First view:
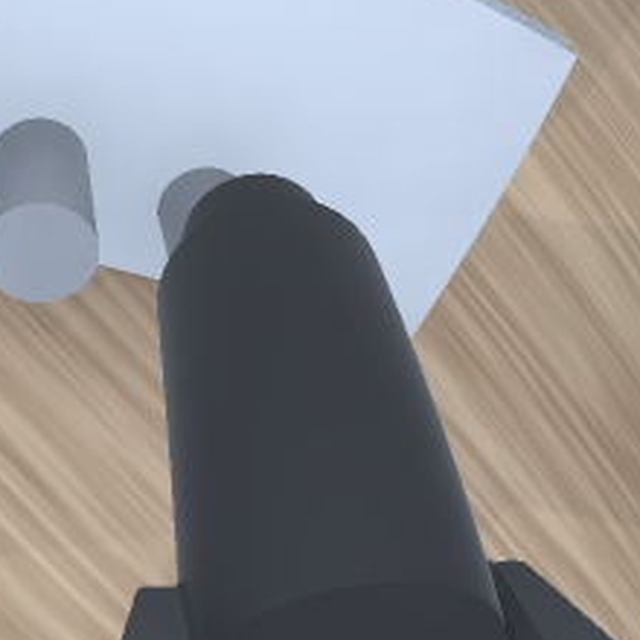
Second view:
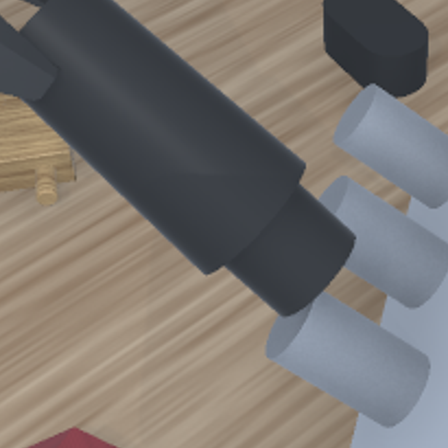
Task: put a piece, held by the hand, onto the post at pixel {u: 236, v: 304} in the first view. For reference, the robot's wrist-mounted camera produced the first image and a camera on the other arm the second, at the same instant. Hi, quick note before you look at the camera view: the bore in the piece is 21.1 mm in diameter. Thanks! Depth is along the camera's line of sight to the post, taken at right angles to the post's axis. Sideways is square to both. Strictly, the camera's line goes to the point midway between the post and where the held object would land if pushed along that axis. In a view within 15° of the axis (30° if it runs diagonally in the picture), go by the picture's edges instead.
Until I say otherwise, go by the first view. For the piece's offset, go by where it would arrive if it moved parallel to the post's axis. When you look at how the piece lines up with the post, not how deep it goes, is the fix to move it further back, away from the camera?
Yes
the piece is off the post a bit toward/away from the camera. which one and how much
toward, 13.0 mm
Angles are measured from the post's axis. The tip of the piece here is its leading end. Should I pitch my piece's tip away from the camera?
No.
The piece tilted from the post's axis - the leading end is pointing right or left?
right
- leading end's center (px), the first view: (255, 243)
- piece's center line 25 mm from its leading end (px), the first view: (276, 324)
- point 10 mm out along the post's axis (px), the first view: (248, 341)
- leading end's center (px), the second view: (318, 275)
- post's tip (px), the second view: (290, 320)
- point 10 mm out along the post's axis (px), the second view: (254, 298)
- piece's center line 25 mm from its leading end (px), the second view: (235, 200)
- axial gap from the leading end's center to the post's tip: 2.7 mm
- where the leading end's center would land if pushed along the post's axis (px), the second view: (327, 281)
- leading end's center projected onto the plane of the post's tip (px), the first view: (251, 234)
